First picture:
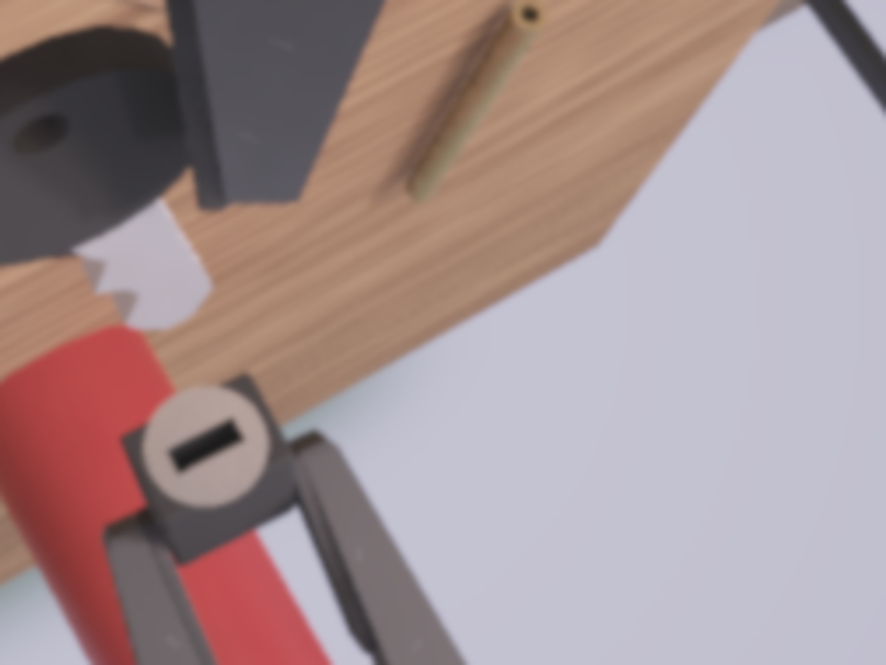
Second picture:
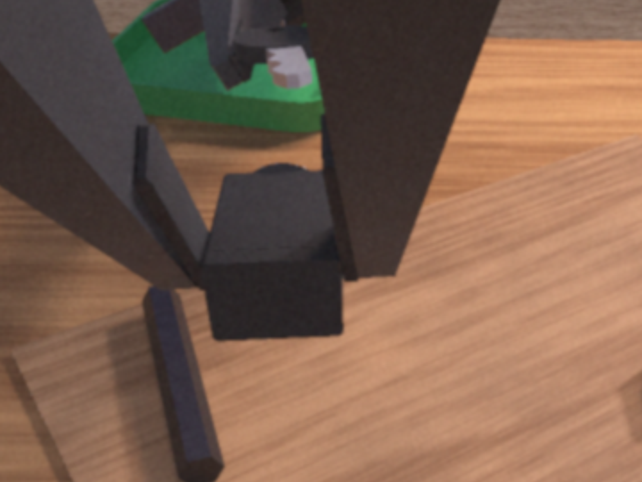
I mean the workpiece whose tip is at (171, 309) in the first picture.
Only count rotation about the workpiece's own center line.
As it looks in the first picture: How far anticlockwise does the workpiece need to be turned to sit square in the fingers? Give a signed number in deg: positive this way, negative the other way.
-26
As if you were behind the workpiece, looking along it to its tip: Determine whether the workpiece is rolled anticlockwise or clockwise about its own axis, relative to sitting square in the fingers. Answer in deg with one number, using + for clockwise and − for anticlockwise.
-26
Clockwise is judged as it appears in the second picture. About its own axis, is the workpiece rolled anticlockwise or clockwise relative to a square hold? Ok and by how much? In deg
26° clockwise
